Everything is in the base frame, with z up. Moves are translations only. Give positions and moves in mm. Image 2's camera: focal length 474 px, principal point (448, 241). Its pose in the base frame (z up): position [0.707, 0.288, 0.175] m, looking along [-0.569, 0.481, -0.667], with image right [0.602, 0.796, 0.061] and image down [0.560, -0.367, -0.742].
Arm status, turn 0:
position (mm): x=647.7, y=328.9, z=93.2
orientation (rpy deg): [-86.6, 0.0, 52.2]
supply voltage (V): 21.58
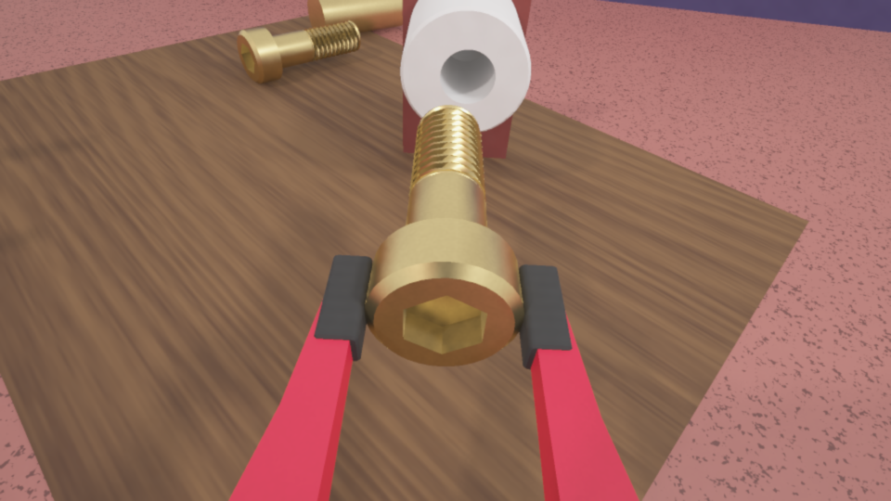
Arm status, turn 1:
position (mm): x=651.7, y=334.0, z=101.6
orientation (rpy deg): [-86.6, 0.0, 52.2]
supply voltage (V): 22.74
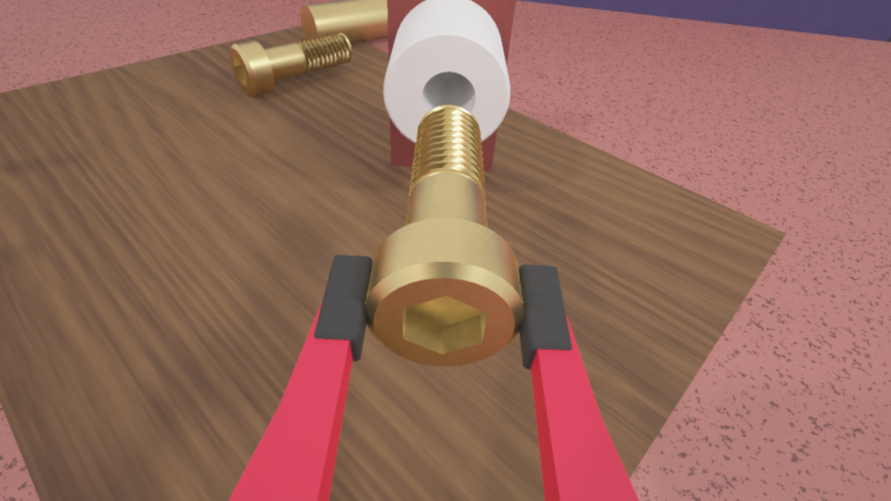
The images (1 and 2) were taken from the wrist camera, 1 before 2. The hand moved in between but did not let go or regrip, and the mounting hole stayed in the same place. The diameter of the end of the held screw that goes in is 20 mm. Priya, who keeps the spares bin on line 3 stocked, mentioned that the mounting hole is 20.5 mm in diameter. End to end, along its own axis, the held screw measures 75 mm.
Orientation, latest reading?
[-86.6, 0.0, 52.2]
